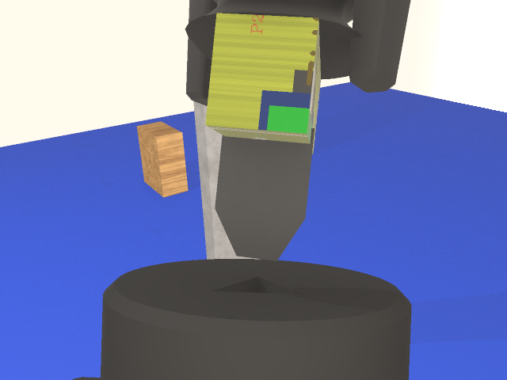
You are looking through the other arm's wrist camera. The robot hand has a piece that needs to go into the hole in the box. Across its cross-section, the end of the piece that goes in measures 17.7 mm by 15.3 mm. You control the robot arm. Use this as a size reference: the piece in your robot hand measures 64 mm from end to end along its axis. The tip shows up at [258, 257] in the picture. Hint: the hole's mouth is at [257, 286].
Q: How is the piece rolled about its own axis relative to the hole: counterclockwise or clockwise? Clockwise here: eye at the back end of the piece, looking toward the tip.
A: Clockwise

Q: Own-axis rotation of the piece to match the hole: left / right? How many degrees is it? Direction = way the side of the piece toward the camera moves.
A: 8° right

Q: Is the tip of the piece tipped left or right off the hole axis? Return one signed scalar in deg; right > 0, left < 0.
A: -4

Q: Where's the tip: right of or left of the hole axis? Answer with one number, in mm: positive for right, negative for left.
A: -0.1
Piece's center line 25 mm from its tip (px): [270, 134]
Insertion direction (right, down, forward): [-0.03, 1.00, 0.01]
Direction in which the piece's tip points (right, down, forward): [-0.10, 0.99, 0.01]
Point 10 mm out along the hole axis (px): [259, 237]
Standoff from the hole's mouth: 6.1 mm
